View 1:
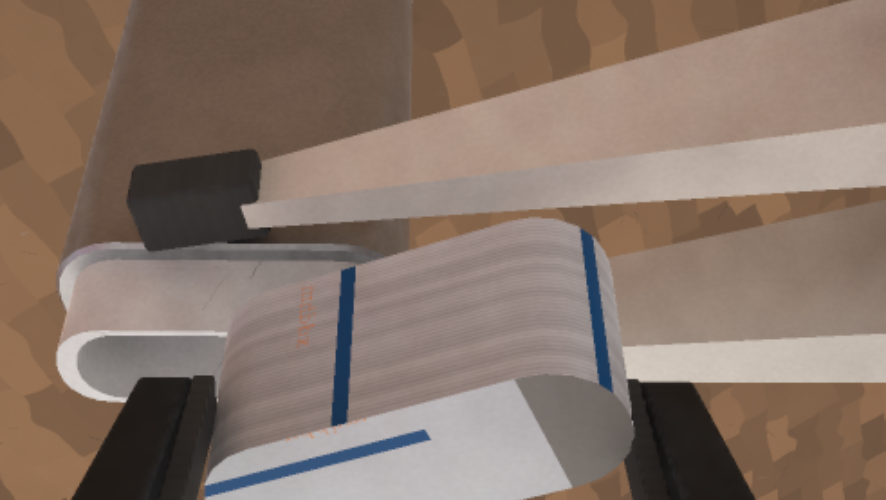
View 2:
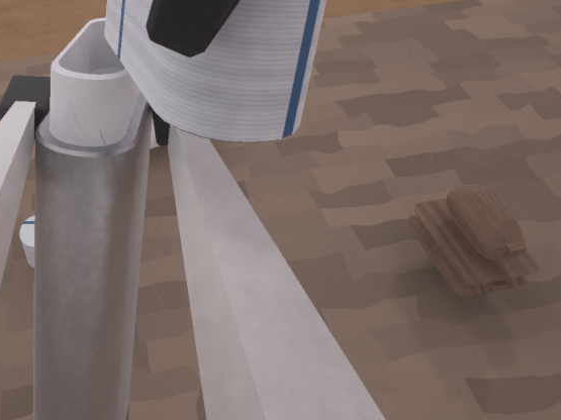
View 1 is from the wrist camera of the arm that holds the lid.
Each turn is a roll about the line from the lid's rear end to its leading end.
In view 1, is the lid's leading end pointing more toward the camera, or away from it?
away
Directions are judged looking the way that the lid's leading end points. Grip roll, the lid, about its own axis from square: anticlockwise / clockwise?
anticlockwise
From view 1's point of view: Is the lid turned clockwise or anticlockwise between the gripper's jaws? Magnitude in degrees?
anticlockwise, 22°
